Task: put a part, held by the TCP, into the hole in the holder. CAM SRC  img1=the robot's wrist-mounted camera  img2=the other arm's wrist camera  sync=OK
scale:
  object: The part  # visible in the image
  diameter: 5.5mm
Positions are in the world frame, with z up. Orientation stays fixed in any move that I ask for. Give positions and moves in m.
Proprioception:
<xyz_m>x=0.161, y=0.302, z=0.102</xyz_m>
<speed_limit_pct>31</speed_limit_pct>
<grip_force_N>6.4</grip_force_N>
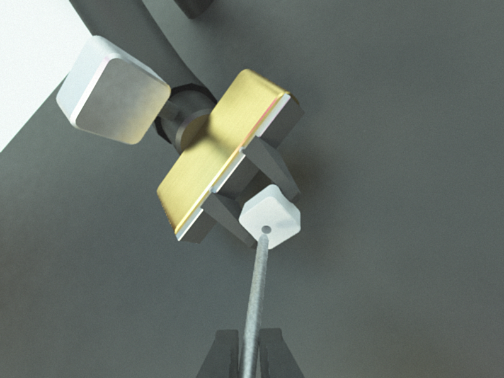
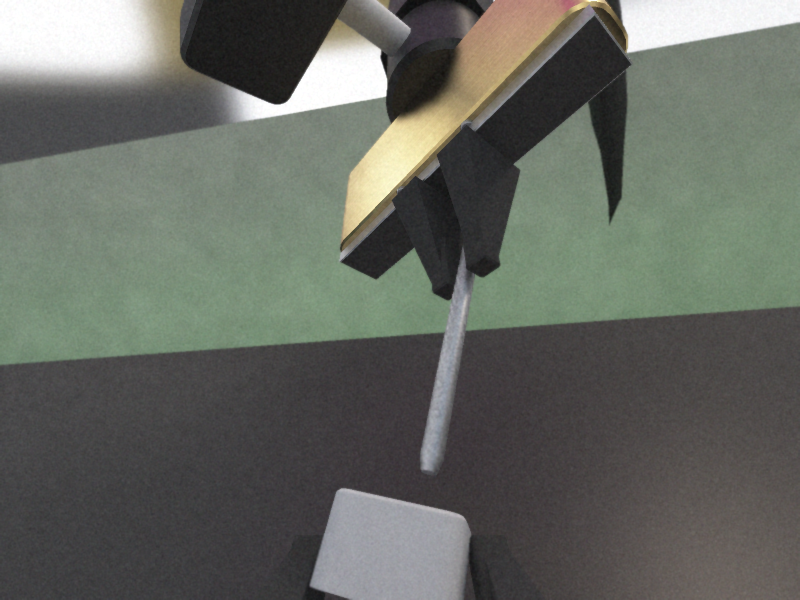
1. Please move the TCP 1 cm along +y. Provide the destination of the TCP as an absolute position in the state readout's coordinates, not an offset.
x=0.161, y=0.312, z=0.102
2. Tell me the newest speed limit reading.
31%
